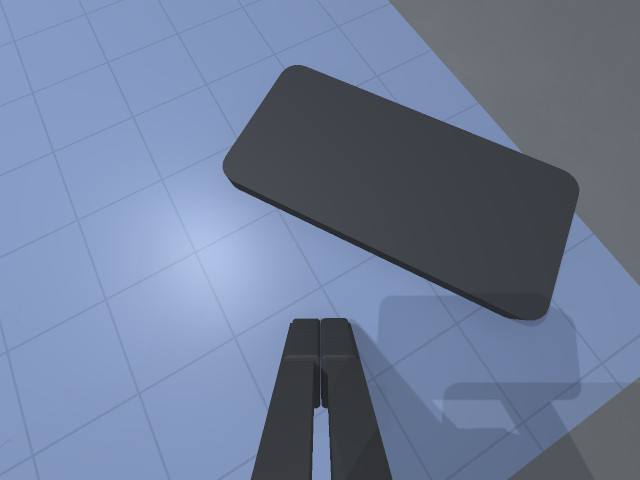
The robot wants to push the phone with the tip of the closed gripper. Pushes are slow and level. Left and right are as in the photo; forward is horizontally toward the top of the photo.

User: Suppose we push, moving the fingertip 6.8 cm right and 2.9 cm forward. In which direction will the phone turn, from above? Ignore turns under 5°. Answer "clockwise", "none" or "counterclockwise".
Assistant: counterclockwise

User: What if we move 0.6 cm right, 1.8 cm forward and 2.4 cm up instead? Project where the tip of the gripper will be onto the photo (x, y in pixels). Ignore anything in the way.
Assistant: (340, 288)

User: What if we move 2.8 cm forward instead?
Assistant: (320, 266)
